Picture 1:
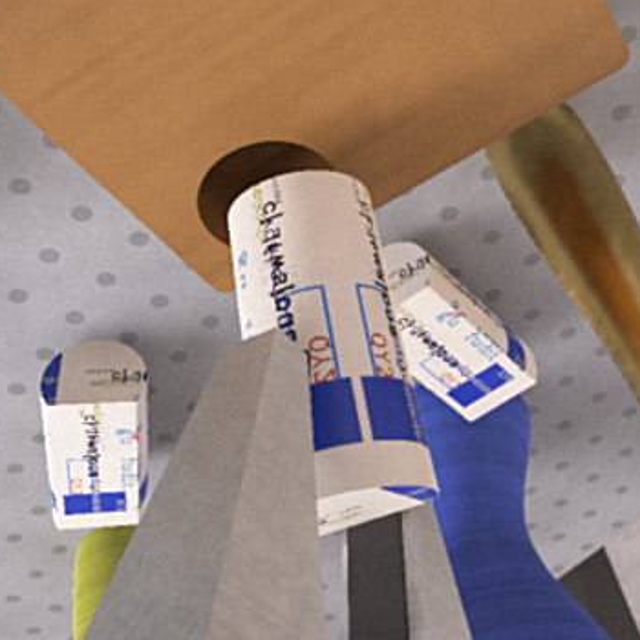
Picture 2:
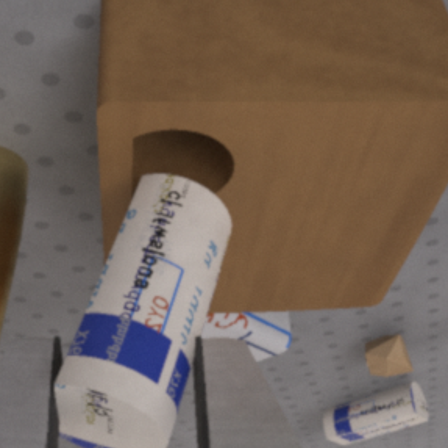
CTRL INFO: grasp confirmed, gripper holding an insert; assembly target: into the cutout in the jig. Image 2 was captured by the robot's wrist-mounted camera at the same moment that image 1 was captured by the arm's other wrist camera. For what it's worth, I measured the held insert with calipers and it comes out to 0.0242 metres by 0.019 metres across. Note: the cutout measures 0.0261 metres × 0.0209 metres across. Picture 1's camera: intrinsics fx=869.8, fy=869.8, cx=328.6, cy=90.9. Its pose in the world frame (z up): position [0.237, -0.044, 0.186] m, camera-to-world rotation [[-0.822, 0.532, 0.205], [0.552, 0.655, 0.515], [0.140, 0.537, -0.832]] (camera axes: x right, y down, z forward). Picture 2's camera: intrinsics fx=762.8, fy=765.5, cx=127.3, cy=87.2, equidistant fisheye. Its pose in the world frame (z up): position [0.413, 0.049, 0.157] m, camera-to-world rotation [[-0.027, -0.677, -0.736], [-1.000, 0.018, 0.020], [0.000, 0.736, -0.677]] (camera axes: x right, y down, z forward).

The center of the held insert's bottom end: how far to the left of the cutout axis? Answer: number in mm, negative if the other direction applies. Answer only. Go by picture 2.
-0.1
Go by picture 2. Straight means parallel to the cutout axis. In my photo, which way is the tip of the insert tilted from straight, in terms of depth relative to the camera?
Away from the camera
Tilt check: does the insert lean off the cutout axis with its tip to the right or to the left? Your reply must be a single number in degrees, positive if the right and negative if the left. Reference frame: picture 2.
17
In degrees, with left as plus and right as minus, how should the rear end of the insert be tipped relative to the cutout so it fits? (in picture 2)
-17°
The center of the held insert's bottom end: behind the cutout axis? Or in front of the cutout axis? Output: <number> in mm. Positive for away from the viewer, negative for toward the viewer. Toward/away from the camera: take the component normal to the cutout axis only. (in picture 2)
5.7
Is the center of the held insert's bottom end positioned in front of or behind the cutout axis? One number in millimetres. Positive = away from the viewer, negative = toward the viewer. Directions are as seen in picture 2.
5.7
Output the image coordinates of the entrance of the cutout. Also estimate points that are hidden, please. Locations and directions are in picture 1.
(269, 199)
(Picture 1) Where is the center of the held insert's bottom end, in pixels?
(299, 210)
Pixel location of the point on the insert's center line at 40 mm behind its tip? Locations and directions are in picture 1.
(342, 451)
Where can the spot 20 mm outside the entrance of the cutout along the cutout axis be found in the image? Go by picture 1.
(280, 279)
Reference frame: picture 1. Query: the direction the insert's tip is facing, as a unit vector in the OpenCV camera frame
[-0.17, -0.78, 0.60]
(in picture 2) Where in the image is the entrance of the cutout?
(170, 170)
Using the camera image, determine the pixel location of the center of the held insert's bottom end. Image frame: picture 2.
(173, 217)
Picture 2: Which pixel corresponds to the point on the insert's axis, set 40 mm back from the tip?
(112, 383)
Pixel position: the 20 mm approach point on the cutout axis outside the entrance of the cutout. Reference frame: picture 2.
(174, 255)
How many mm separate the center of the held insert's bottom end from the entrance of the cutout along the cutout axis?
7.7 mm
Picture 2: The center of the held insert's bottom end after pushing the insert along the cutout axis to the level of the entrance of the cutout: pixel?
(171, 186)
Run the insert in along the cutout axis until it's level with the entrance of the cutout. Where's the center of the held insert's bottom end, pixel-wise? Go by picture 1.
(294, 182)
